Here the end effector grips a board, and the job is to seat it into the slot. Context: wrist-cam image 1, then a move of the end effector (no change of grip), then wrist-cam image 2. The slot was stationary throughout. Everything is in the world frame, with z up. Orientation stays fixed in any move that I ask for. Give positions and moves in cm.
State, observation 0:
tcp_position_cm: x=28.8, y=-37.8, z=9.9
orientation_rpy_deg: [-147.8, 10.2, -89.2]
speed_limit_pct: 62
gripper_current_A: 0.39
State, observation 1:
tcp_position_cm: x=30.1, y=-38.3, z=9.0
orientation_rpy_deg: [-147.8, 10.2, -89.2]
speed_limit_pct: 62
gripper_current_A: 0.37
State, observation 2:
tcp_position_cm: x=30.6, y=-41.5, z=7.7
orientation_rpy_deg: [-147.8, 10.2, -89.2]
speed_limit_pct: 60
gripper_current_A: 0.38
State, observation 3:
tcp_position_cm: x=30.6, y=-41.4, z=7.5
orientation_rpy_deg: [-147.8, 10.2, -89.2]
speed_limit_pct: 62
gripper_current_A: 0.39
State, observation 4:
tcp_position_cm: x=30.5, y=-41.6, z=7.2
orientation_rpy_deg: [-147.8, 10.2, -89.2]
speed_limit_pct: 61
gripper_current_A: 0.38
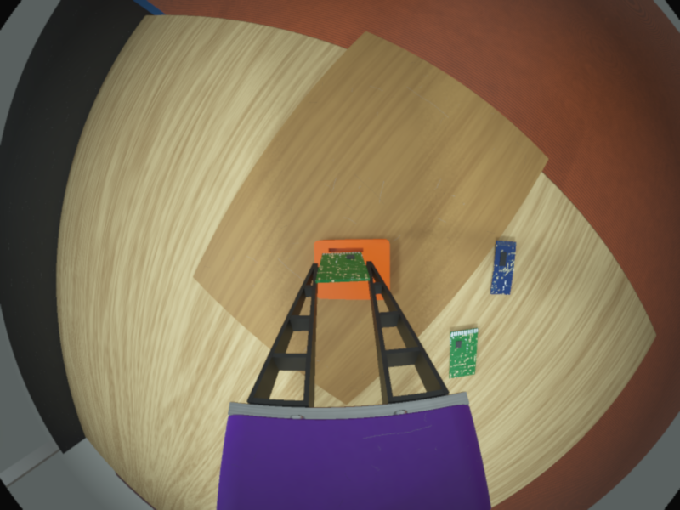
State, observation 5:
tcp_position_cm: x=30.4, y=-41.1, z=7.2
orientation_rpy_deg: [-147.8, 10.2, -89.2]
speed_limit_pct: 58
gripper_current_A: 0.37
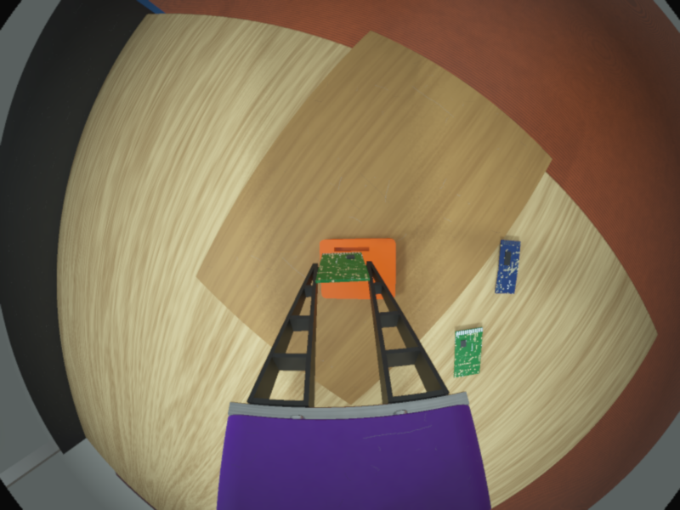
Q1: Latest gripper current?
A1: 0.37 A
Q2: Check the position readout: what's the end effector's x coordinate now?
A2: 30.4
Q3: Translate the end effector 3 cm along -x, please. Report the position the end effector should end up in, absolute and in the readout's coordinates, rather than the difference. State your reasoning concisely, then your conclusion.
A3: Now at x=30.4, y=-41.1, z=7.2
Move by x=-3.0, y=0.0, z=0.0
x: 30.4 - 3.0 = 27.4
y: -41.1 + 0.0 = -41.1
z: 7.2 + 0.0 = 7.2
Answer: x=27.4, y=-41.1, z=7.2
